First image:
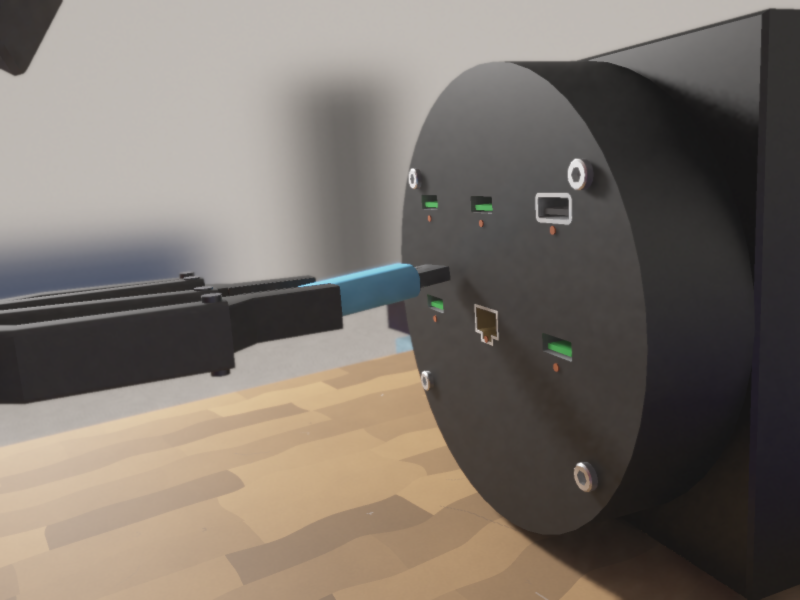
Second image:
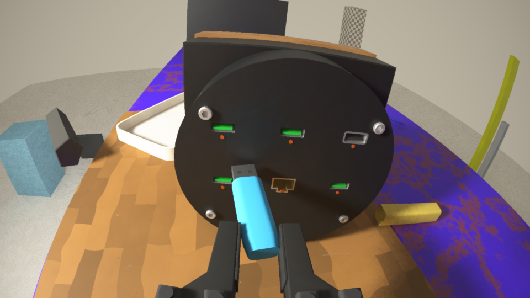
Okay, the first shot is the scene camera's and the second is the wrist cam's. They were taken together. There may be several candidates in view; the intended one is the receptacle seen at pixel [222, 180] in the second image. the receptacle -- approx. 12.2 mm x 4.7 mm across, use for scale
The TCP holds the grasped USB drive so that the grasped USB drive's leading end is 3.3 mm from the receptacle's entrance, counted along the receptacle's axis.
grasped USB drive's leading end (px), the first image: (438, 272)
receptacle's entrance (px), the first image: (435, 303)
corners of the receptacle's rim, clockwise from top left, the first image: (427, 293), (442, 299), (443, 313), (427, 307)
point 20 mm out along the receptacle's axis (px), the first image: (378, 311)
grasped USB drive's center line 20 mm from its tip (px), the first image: (385, 285)
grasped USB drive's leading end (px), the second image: (242, 167)
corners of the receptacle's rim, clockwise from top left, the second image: (211, 176), (233, 177), (233, 184), (212, 182)
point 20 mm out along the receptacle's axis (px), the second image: (218, 205)
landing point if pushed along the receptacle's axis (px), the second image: (243, 164)
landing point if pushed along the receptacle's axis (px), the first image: (448, 270)
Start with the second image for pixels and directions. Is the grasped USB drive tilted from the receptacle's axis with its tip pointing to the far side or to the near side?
near side
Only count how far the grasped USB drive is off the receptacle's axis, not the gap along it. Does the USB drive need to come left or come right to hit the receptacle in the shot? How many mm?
Left, 10.0 mm
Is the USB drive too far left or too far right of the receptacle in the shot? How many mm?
Right, 10.0 mm
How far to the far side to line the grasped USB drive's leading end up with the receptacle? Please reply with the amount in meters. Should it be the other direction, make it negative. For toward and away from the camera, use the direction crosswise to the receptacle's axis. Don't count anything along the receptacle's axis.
0.0132
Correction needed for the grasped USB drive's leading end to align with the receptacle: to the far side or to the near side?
far side
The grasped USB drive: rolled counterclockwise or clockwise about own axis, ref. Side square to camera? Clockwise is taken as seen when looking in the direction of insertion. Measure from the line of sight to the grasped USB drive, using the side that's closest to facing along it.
clockwise
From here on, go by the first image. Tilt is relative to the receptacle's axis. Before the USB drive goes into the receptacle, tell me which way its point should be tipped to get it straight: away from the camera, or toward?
Toward
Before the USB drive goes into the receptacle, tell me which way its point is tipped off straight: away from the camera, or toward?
Away
